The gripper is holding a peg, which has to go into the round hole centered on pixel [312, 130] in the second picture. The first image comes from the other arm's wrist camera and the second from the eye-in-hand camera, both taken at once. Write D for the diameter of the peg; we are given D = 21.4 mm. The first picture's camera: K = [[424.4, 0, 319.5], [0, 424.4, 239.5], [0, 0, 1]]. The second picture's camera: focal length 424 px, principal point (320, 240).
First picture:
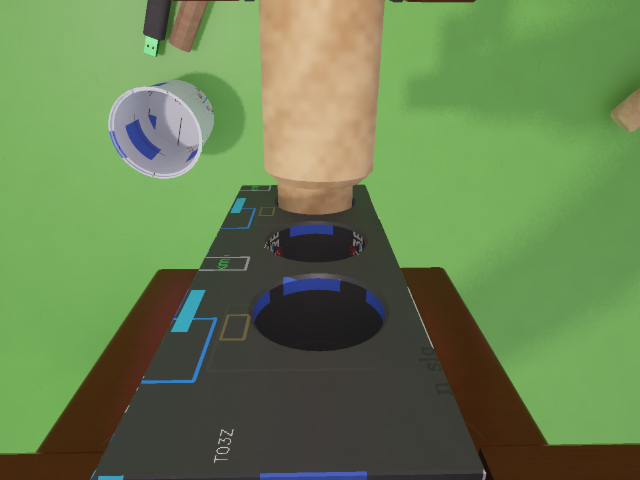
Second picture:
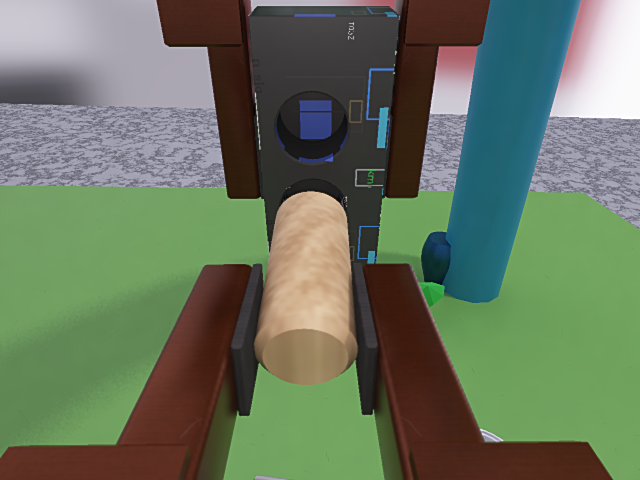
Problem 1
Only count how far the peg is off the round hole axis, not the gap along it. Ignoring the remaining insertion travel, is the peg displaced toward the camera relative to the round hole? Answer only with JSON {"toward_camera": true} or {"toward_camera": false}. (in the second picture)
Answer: {"toward_camera": false}
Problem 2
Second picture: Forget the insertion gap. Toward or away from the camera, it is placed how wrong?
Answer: Too far away from the camera
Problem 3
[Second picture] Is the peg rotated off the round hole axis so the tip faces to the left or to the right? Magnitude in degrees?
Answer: right, 0.9°
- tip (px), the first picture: (318, 177)
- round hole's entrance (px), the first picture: (318, 306)
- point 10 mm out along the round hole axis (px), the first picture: (318, 252)
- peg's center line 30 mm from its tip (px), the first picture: (321, 6)
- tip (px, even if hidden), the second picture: (311, 219)
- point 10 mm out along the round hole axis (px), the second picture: (311, 142)
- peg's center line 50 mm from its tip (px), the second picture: (305, 349)
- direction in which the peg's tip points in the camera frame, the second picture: [0.01, -0.58, 0.82]
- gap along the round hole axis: 16 mm
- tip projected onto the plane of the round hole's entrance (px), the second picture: (311, 193)
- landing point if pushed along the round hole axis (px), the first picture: (318, 250)
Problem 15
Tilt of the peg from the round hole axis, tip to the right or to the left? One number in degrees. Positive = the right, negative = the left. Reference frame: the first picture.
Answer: -0.9
